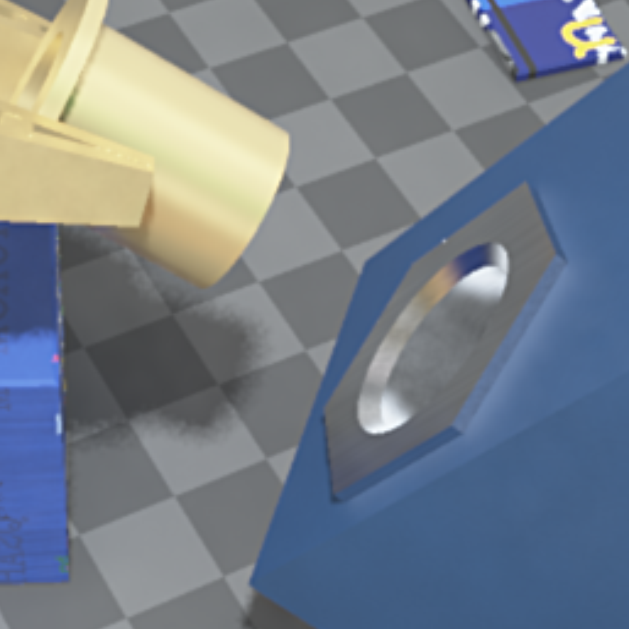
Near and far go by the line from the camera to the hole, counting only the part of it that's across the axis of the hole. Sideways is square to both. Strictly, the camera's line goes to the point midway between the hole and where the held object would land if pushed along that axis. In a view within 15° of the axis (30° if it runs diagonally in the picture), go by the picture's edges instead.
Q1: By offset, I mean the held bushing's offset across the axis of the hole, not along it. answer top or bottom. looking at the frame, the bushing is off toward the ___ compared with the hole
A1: bottom
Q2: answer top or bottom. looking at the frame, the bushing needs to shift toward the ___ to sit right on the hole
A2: top
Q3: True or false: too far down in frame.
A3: True
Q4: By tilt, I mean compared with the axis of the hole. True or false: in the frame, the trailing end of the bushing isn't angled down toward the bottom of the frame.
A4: False
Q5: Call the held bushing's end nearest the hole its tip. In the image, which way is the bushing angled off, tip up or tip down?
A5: Tip up
